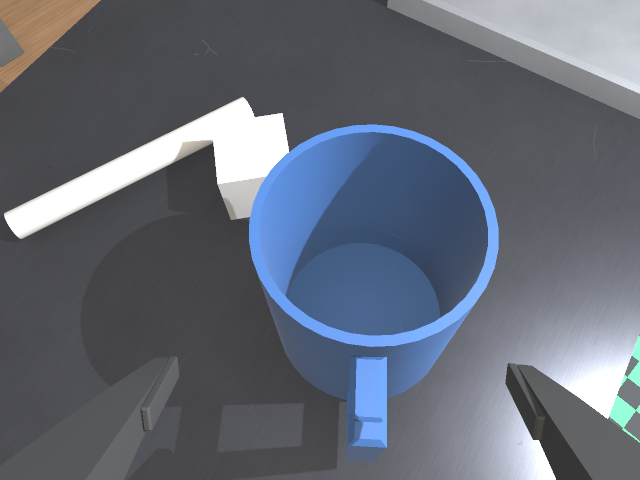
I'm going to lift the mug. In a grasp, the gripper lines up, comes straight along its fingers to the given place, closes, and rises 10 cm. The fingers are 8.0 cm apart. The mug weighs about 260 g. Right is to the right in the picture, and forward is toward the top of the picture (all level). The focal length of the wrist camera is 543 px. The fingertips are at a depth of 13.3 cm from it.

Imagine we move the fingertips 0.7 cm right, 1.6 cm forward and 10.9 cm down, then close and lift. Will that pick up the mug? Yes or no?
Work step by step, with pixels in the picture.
Open fingertips: (264, 386) and (447, 390)
Their height above the table: 2.1 cm
Way in: clear.
The fingers overlap it by 4.4 cm from their tips.
Width at the pads: 1.2 cm
Once gripped, the pads press on it head-on.
Weight: about 260 g
Center of mass: (364, 298)
The pads can hold that.
Answer: Yes
